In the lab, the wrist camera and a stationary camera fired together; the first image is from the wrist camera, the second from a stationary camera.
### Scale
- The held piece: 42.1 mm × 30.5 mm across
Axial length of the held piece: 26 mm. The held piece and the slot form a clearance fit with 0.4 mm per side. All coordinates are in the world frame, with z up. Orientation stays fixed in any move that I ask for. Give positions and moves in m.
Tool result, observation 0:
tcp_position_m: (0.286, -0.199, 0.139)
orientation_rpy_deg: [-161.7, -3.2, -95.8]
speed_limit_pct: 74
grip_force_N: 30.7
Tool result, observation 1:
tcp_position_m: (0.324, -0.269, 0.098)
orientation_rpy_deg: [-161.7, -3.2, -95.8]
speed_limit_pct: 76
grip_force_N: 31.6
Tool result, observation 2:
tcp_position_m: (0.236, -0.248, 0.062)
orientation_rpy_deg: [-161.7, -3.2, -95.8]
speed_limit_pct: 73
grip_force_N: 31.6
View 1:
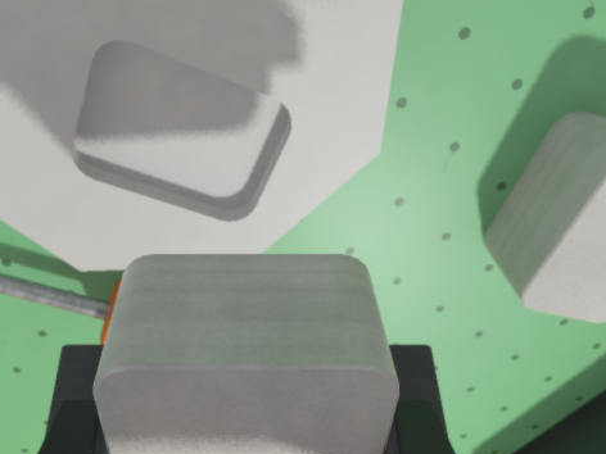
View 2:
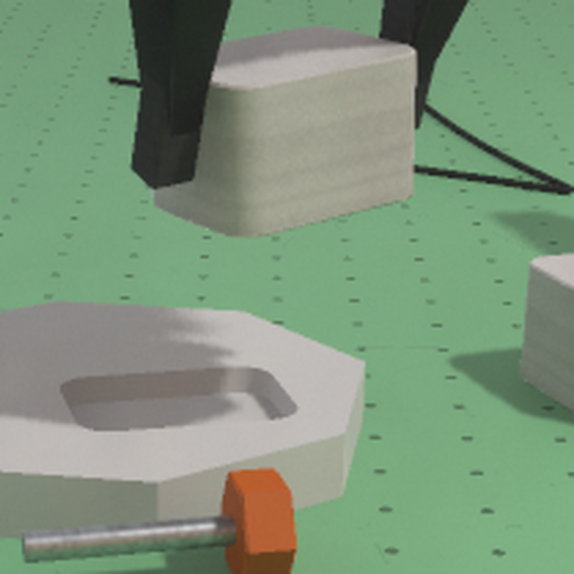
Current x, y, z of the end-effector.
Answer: (0.236, -0.248, 0.062)
